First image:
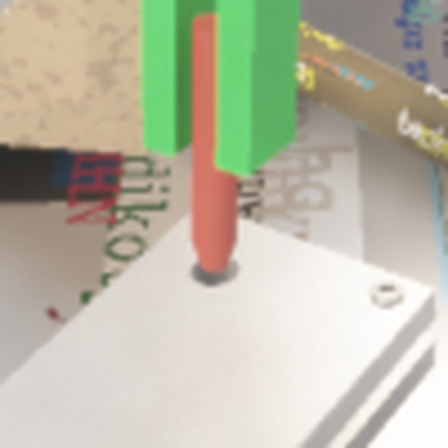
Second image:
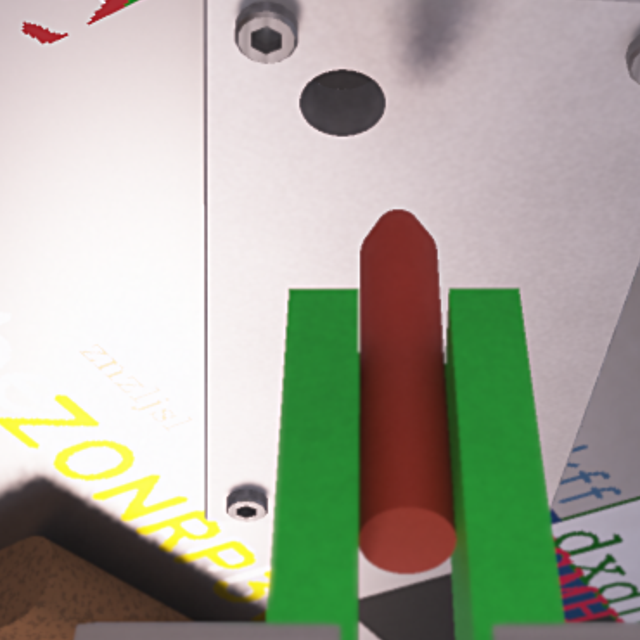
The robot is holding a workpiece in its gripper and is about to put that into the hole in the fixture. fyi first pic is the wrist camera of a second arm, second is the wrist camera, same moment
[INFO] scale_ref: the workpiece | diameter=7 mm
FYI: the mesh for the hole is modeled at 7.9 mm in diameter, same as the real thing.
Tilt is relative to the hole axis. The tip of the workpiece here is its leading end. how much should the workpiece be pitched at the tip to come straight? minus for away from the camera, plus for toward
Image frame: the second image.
+12°
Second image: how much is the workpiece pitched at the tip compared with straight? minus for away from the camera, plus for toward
-12°
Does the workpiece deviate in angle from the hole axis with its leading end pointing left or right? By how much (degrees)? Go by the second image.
right, 1°
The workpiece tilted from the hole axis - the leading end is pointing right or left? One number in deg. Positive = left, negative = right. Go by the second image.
-1
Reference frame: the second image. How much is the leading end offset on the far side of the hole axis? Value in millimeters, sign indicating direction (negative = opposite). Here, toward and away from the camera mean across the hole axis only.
7.5
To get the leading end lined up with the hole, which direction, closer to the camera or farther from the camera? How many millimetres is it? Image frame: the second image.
closer, 7.5 mm
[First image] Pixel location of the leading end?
[213, 265]
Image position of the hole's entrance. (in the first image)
[214, 270]
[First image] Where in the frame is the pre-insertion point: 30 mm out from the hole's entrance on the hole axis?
[198, 116]
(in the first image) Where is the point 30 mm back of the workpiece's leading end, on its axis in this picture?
[216, 84]
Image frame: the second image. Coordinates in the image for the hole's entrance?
[342, 103]
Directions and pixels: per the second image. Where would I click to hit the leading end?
[397, 227]
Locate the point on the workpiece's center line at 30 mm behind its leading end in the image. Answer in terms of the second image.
[404, 450]
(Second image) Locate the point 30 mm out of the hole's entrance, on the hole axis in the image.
[344, 359]
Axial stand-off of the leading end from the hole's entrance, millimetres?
8.5 mm
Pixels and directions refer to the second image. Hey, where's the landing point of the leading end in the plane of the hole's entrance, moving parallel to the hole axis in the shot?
[395, 163]
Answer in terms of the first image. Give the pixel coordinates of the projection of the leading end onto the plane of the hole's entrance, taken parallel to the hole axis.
[218, 306]
